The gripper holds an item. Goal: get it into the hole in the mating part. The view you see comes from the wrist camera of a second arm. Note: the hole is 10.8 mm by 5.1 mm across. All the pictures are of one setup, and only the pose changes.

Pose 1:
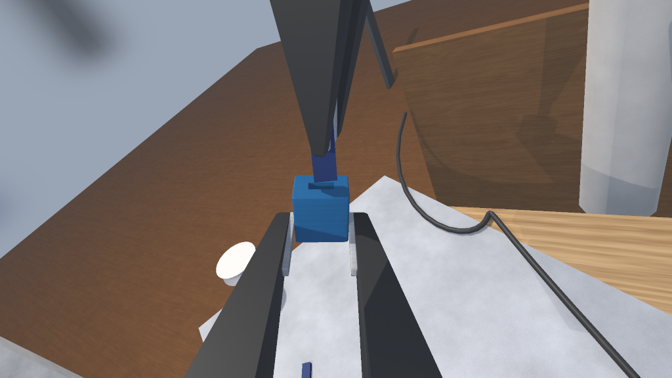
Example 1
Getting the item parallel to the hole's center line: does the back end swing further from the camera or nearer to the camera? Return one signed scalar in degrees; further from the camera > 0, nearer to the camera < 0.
-7
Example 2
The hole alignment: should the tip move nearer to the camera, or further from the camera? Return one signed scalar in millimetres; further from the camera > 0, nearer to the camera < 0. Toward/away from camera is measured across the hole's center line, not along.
0.1
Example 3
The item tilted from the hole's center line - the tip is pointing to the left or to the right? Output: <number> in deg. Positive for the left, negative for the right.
-4
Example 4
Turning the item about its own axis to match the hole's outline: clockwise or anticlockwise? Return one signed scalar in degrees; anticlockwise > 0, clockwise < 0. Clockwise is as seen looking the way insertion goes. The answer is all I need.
-3
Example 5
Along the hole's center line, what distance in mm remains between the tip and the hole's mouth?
2.9 mm

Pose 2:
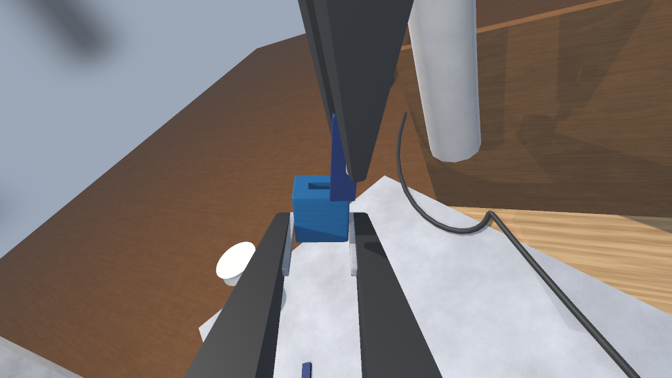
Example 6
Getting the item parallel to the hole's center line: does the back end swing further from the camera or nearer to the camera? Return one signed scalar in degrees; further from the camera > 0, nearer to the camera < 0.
3
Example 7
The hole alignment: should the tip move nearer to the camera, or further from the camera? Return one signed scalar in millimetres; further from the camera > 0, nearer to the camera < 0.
12.7
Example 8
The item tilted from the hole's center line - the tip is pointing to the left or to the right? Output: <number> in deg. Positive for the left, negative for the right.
2
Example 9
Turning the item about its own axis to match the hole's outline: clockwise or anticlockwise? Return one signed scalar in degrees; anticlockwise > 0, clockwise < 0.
-3
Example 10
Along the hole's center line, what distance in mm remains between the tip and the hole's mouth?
2.5 mm

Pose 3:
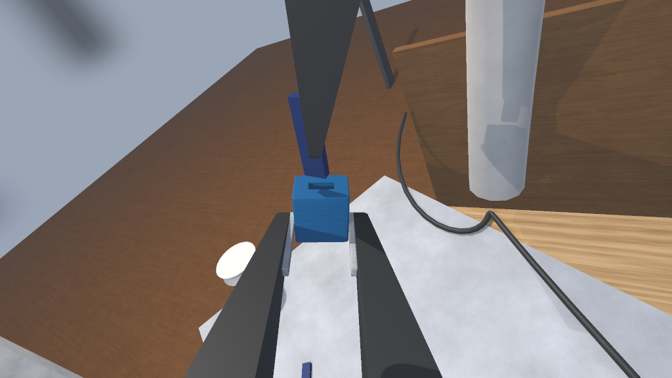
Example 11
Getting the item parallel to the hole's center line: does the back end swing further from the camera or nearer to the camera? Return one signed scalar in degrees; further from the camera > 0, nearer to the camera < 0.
4
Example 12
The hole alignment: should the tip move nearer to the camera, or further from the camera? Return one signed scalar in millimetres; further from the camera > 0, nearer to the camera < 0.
0.9
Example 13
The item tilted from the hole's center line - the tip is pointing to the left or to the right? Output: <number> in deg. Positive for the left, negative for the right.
-7
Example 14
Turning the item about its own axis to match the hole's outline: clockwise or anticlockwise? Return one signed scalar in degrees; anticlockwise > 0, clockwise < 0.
25
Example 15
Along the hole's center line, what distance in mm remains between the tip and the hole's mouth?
5.9 mm

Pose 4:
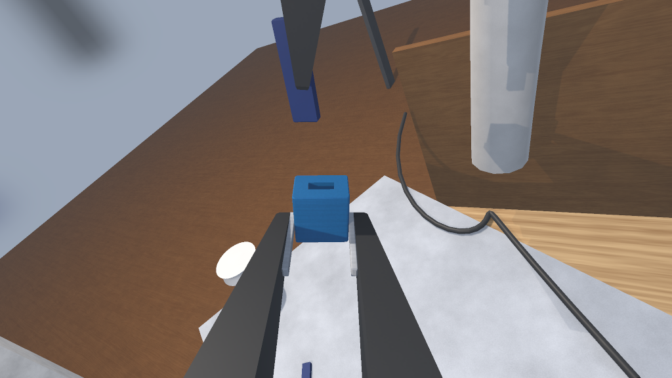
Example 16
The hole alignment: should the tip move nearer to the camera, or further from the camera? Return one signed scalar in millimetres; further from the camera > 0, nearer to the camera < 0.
0.1
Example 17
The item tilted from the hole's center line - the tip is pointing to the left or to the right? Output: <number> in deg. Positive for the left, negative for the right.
-8
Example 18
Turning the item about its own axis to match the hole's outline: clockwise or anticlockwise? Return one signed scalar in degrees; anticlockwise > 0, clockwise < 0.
17
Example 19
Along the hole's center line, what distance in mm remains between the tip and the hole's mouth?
29.1 mm

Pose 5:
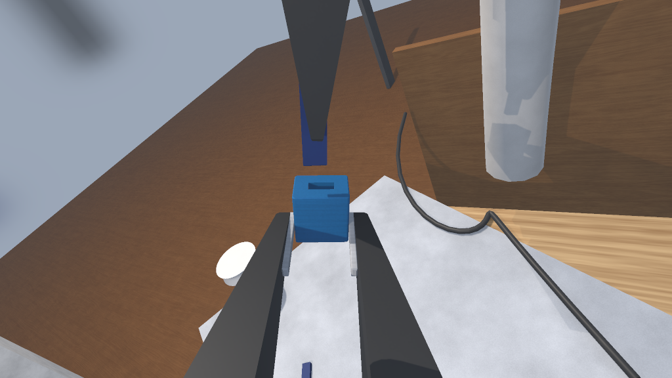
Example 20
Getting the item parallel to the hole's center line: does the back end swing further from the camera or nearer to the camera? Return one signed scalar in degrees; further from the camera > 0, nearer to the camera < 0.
1
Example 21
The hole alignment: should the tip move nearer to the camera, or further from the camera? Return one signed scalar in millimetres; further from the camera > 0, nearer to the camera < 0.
-0.2
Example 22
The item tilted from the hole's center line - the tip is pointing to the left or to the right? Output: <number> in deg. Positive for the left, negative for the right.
0
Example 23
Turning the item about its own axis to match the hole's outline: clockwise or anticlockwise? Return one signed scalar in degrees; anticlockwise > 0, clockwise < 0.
-3
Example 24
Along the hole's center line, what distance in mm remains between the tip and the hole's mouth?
10.5 mm

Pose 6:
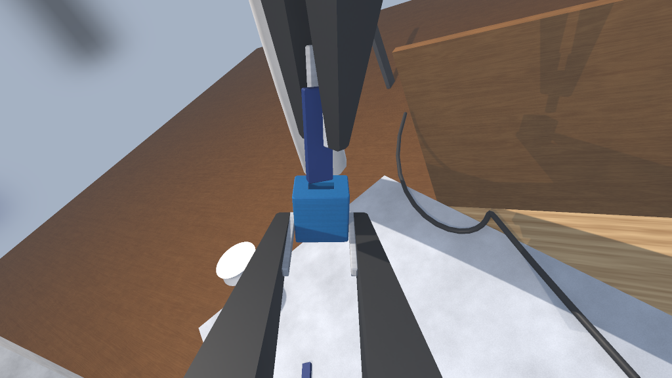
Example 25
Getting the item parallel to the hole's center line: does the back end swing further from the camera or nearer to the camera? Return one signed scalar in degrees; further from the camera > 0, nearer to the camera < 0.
-7
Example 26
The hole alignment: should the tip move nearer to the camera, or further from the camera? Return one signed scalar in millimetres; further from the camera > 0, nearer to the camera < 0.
8.8
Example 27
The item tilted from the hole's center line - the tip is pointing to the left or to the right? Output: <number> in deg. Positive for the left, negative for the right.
-1
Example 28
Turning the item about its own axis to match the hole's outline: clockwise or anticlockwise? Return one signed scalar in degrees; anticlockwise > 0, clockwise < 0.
-20
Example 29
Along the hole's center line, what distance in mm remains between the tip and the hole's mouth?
8.4 mm

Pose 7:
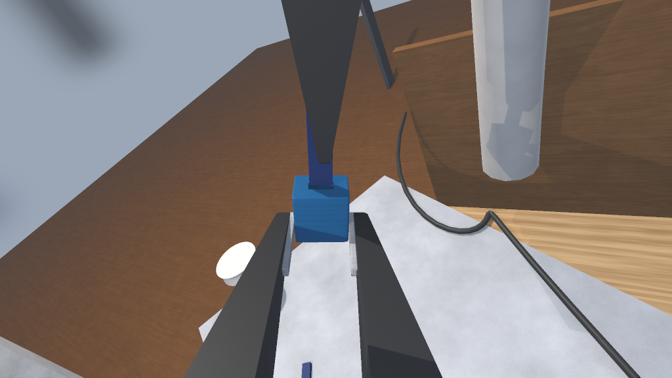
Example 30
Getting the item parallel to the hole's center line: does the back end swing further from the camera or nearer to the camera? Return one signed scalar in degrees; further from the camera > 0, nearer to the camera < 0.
0
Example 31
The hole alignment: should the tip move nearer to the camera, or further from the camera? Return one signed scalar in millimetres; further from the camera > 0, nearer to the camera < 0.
0.0
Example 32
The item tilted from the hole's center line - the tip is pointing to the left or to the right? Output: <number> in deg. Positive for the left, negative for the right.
0
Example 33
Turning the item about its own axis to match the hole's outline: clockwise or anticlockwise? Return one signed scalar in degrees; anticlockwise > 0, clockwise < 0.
0
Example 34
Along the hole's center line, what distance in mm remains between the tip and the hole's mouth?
1.1 mm

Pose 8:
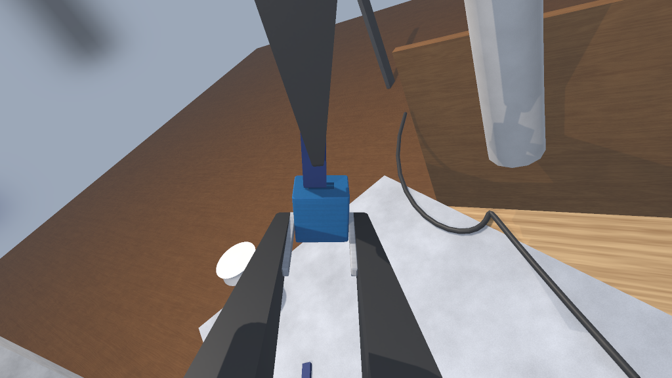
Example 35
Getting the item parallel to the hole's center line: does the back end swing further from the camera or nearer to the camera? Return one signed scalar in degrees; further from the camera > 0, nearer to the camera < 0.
0
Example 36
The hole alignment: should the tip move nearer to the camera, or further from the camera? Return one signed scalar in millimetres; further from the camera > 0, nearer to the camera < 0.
0.0
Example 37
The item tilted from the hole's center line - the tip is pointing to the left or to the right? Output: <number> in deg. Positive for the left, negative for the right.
0
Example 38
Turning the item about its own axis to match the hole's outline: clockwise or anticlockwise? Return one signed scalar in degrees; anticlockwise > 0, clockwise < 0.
0
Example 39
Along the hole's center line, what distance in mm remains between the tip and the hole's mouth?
0.1 mm
